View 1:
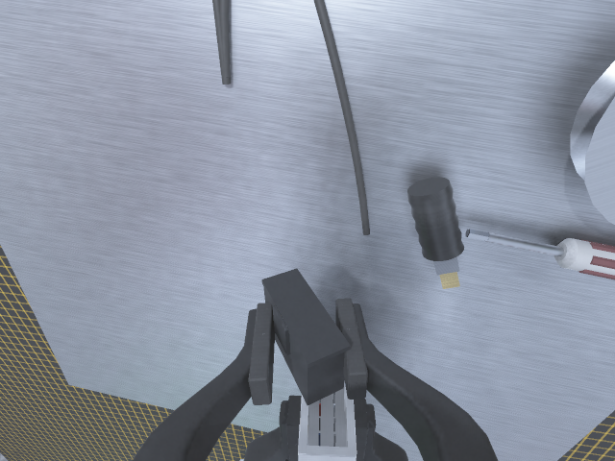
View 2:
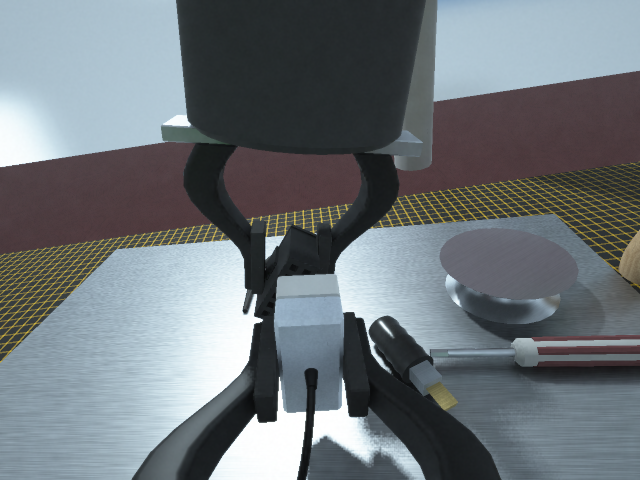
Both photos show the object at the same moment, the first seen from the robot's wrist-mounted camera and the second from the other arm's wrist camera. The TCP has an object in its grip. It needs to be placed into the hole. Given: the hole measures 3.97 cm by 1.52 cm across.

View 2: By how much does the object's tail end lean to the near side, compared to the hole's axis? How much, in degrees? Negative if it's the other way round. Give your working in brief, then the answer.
Leading end at (285, 294)
20 mm back along its center line: (287, 266)
If it were straight, that would be at (286, 268)
The difference has a component of 1.3 px to the near side
At about 1.64 px/mm, that's 1.3 / 1.64 = 0.8 mm
Its tail end leans asin(0.8 / 20) = 2° that way, so its leading end points to the far side
=> 2

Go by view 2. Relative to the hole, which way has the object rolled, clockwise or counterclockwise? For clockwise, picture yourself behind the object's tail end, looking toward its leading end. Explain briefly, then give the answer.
Across its leading end, its midline runs from (270, 288) to (299, 299)
Matched to the hole, that would run from (269, 294) to (301, 293)
So it's rolled about 29° counterclockwise
=> Counterclockwise

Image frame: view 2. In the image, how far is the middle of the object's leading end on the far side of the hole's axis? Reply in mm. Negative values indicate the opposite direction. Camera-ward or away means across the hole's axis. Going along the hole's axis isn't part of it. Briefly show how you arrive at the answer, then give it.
View 2: leading end at (285, 294), hole at (309, 321)
View 1: leading end at (302, 353), hole at (327, 395)
Let g be the gap along the axis, d the offset away from view 2's camera, and s the offset to the right in view 2
s ≈ -10.0 mm
In view 2 it looks 12.7 mm out along the axis: 0.69 g - 0.72 d - 0.04 s = 12.7
In view 1 it looks 14.2 mm out along the axis: 0.52 g + 0.85 d + 0.06 s = 14.2
Solving: g = 22.0 mm, d = 4.0 mm
=> 4.0

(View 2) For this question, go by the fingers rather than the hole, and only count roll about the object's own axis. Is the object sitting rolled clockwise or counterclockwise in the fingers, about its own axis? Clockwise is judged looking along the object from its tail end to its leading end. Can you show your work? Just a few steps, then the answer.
Across its leading end, its midline runs from (270, 288) to (299, 299)
Square in the fingers, that would run from (269, 293) to (301, 294)
So it's rolled about 23° counterclockwise
=> Counterclockwise

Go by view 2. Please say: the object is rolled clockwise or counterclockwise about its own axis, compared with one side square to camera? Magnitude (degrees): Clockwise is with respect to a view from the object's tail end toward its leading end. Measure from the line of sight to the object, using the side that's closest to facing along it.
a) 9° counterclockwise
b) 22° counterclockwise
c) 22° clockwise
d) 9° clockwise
b

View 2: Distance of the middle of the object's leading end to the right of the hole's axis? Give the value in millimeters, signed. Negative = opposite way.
-10.0

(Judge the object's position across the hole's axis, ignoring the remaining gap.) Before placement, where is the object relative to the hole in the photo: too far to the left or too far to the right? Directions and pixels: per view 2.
It's too far to the left.
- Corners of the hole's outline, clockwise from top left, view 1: (311, 354), (343, 355), (347, 447), (306, 445)
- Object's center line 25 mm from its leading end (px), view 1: (301, 310)
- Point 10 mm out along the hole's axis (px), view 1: (327, 381)
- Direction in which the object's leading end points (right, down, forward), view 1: [0.00, 0.81, 0.58]
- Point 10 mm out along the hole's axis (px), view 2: (308, 304)
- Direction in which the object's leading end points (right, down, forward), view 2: [0.04, 0.55, -0.84]
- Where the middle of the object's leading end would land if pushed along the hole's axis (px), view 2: (283, 329)
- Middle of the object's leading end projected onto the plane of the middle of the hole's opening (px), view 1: (303, 386)
